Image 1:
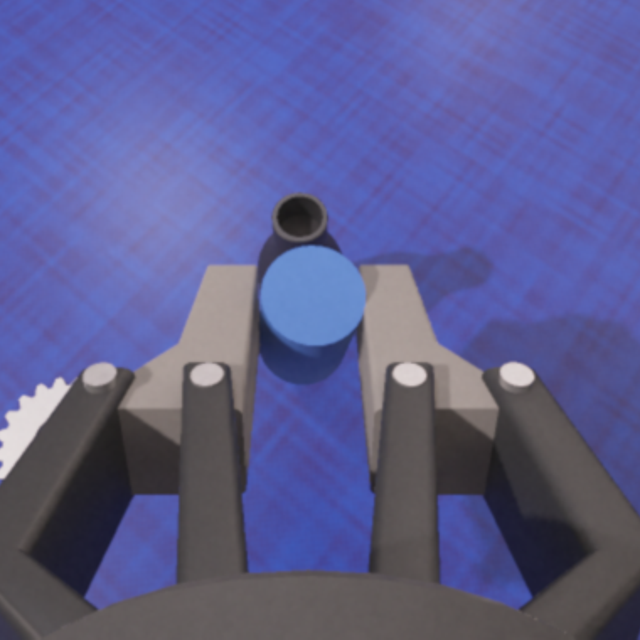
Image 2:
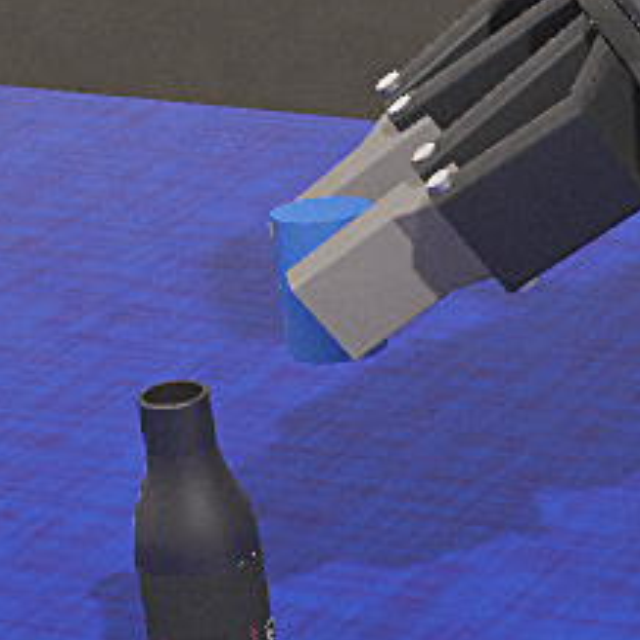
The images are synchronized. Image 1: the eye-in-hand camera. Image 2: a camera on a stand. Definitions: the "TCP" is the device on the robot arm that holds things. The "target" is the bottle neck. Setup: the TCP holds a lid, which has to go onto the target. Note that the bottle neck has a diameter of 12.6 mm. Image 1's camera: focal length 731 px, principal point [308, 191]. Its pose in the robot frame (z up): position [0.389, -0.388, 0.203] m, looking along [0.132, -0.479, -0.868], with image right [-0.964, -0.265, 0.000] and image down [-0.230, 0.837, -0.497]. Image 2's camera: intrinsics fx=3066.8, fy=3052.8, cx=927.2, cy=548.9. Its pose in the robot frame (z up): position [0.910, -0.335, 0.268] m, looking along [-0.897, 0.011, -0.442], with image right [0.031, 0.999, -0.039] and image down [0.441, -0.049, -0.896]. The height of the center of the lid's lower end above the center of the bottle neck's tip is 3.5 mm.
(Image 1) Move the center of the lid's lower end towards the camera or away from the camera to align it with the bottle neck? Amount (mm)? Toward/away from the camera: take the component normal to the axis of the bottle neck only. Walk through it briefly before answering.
Image 1: leading end at [302, 340], bottle neck at [299, 216]
Image 2: leading end at [338, 348], bottle neck at [172, 393]
Let g be the gap along the axis, d the offset away from image 1's camera, and s the offset to the right in image 1
s ≈ -0.1 mm
In image 1 it looks -24.5 mm out along the axis: 0.47 g + 0.88 d = -24.5
In image 2 it looks 3.8 mm out along the axis: 0.93 g - 0.02 d + 0.37 s = 3.8
Solving: g = 3.5 mm, d = -29.7 mm
Final answer: 29.7 mm away
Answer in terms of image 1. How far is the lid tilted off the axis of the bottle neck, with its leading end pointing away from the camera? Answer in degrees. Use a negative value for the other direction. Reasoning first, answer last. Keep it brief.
If it were straight, the lid would be seen about 18° from end-on
It's seen about 18° from end-on
Its tail end leans 18 - 18 = 0°
Final answer: 0
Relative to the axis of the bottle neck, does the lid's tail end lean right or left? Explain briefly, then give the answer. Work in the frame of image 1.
Leading end at [302, 340]
20 mm back along its center line: [310, 305]
If it were straight, that would be at [301, 304]
The difference has a component of 9.5 px right
At about 5.76 px/mm, that's 9.5 / 5.76 = 1.6 mm
Its tail end leans asin(1.6 / 20) = 5° that way, so its leading end points left
Final answer: Right
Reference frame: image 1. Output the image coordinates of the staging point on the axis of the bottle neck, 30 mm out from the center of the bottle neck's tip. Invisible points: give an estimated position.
[298, 141]
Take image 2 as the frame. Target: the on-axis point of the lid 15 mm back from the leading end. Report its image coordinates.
[328, 267]
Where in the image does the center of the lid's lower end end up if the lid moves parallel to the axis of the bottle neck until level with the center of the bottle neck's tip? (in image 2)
[340, 366]
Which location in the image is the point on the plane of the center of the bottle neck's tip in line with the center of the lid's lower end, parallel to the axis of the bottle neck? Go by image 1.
[302, 346]
